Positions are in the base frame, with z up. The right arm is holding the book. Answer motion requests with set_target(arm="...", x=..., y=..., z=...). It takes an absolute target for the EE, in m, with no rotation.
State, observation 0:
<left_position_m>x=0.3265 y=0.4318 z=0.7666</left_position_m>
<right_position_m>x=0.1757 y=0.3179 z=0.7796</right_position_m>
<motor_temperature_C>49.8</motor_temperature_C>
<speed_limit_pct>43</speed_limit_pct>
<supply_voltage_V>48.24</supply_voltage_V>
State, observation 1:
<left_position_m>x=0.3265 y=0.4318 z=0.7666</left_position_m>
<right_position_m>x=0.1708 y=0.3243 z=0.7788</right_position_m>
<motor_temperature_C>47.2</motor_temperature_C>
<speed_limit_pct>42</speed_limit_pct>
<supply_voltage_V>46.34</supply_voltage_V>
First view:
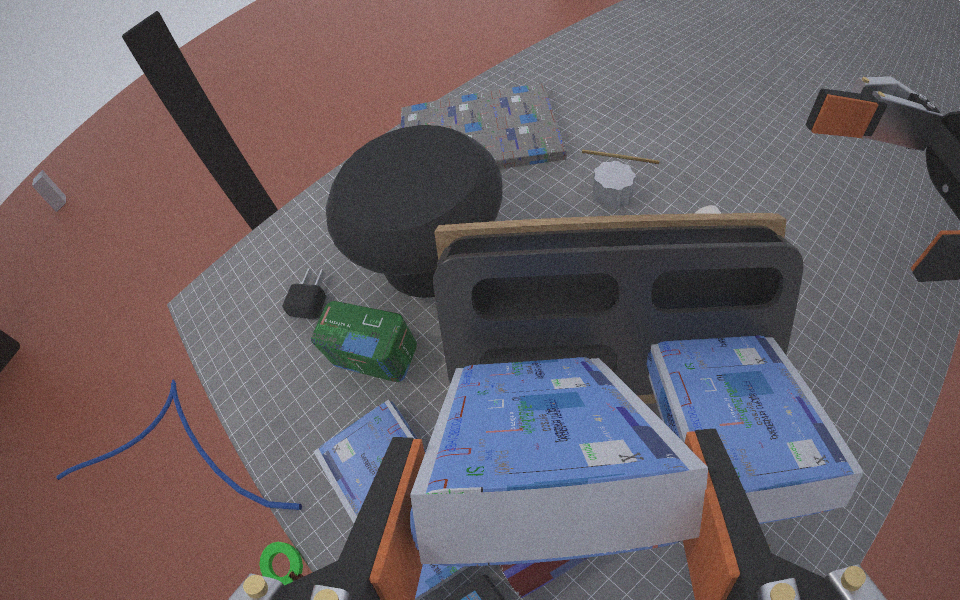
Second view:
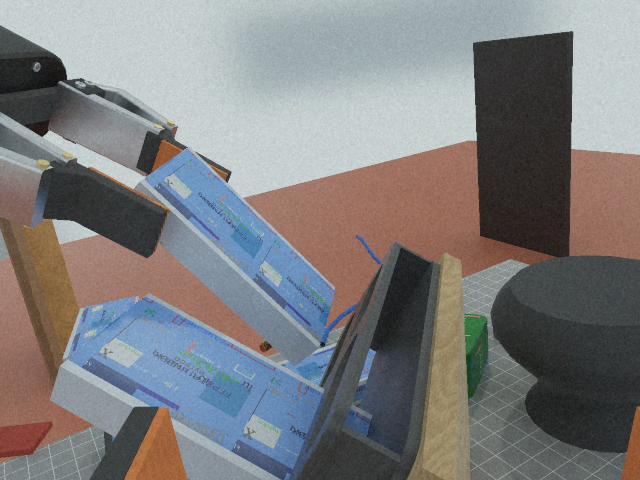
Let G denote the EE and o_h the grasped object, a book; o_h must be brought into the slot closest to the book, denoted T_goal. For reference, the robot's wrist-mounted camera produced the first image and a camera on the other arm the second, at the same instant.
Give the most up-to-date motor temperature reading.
47.2 C

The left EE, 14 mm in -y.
set_target(arm="left", x=0.3265, y=0.4178, z=0.7666)
